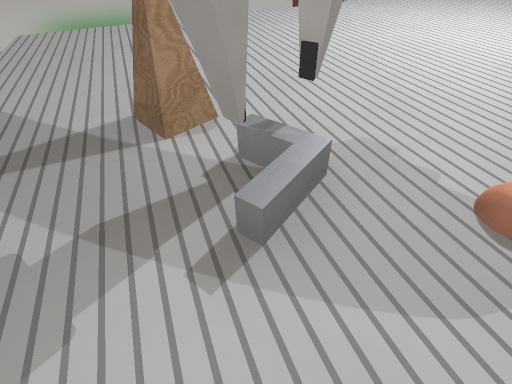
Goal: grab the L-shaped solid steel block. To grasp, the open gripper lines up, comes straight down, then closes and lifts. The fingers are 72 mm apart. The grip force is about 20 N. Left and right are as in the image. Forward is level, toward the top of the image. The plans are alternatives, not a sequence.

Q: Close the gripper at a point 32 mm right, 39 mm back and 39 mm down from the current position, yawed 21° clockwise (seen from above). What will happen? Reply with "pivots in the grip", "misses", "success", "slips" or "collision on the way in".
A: collision on the way in

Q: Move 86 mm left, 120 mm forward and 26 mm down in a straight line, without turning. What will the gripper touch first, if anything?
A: The pyramid

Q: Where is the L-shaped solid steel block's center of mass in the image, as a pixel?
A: (280, 167)
